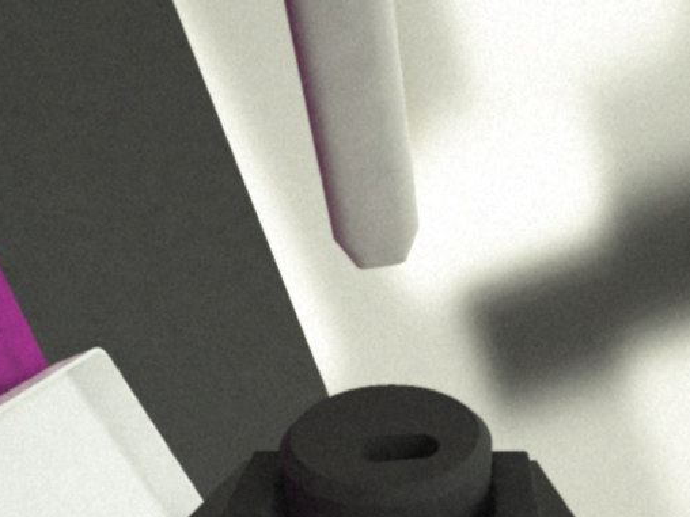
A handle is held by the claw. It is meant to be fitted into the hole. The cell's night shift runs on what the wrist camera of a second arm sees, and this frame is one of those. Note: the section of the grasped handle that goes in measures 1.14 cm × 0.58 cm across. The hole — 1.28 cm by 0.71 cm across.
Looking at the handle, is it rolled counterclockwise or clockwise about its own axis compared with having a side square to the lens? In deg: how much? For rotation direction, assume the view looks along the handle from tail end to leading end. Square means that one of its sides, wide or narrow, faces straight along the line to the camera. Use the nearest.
0 degrees
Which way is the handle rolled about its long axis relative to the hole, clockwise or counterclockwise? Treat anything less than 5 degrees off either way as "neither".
neither
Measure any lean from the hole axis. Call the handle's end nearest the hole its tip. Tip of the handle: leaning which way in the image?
Right
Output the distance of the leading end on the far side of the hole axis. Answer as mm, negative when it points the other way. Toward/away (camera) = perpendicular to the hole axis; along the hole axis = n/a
5.7
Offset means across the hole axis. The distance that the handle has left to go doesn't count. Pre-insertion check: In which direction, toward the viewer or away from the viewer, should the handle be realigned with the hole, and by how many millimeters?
Toward the viewer, 5.7 mm
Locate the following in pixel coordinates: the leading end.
(381, 262)
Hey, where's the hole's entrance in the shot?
(398, 447)
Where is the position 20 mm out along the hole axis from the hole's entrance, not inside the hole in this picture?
(392, 322)
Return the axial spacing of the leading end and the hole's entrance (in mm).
26.0 mm
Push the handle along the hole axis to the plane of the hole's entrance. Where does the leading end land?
(391, 427)
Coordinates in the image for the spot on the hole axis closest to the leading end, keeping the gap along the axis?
(389, 276)
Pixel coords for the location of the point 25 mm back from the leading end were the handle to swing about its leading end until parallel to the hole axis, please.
(367, 29)
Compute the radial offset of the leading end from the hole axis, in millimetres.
5.8 mm
